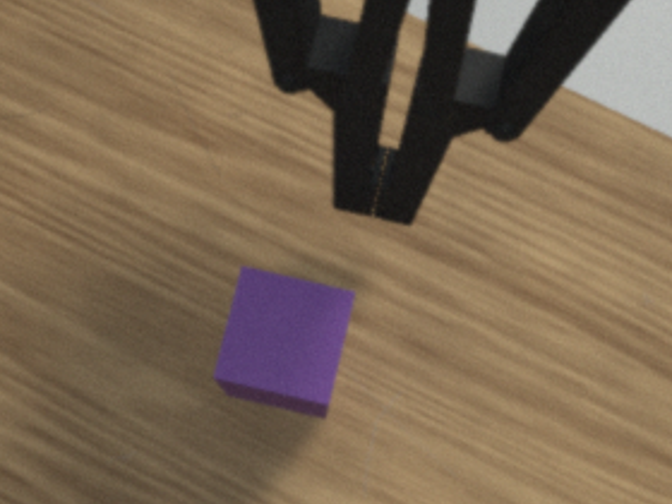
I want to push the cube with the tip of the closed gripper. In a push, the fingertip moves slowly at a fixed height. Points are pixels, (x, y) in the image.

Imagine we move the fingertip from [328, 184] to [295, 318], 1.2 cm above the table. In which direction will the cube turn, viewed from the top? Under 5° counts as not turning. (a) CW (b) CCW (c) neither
c
